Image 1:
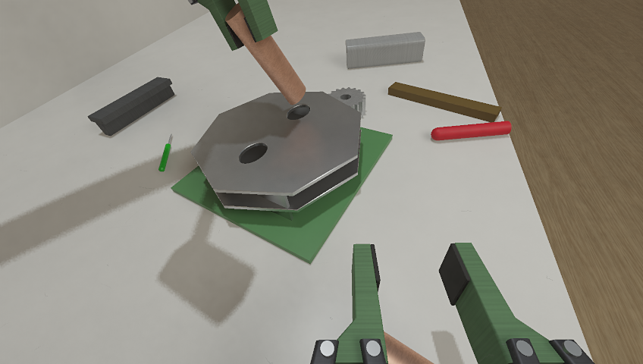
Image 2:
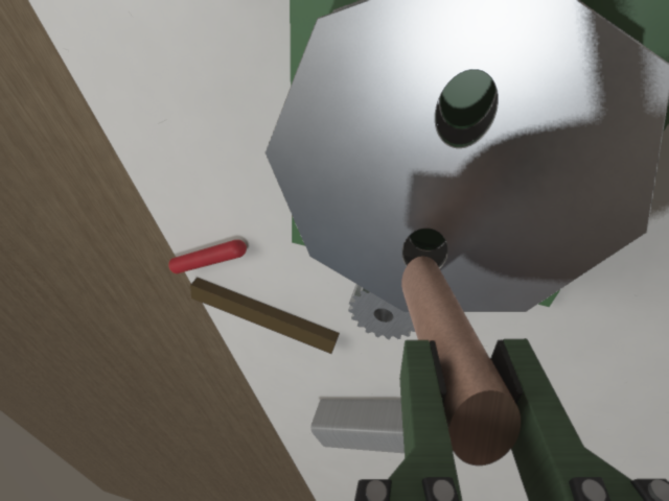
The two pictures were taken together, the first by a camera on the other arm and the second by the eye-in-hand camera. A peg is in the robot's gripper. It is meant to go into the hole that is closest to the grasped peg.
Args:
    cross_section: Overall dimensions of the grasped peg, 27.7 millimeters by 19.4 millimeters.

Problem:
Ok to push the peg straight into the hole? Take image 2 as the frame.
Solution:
No. Swing the peg's rear end 15.0° left and 18.4° farther from the camera, pivoting on its leading end. Turn it 8.5° clockwise, as seen from its rear end. Shift the peg 1 mm left and 5 mm closer to the camera. Then slide it straight in.
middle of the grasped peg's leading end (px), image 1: [297, 94]
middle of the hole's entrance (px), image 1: [298, 111]
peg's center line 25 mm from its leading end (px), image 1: [283, 76]
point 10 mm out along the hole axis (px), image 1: [296, 103]
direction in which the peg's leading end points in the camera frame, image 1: [0.46, 0.50, 0.73]
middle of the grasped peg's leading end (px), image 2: [421, 281]
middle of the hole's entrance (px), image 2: [424, 252]
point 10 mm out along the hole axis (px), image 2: [422, 264]
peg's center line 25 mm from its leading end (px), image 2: [432, 307]
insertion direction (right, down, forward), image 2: [0.29, -0.61, 0.74]
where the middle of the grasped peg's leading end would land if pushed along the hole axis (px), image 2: [425, 260]
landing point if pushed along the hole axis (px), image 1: [300, 109]

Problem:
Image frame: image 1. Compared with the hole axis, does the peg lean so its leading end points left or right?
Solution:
right

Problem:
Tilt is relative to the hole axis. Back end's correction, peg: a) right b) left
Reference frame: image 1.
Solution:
a
